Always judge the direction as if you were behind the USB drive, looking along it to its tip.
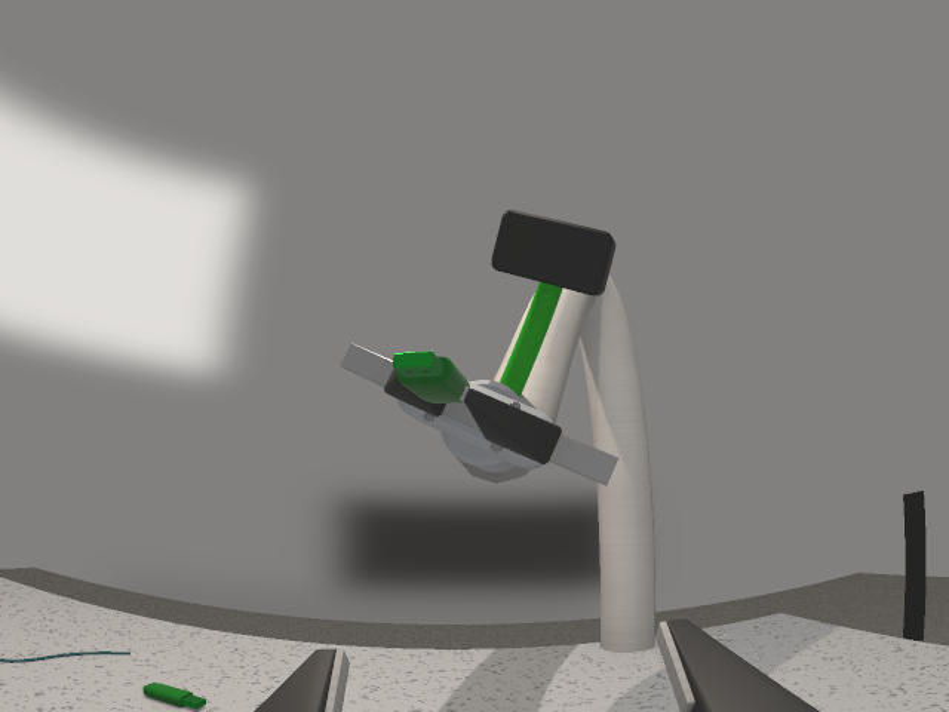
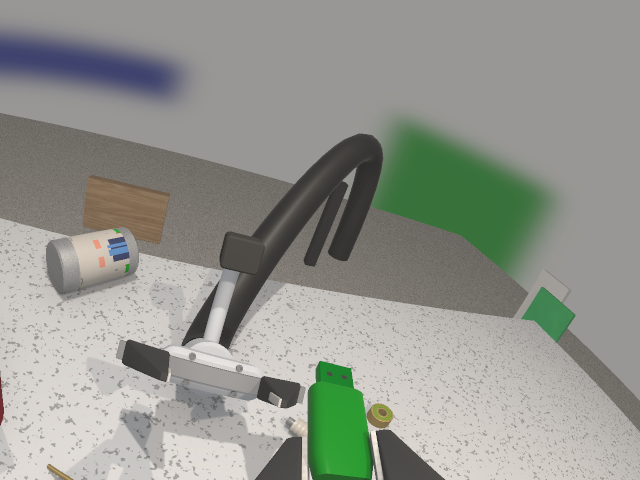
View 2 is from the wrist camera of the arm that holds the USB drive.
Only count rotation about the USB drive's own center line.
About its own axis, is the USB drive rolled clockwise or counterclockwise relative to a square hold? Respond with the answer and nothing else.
Clockwise
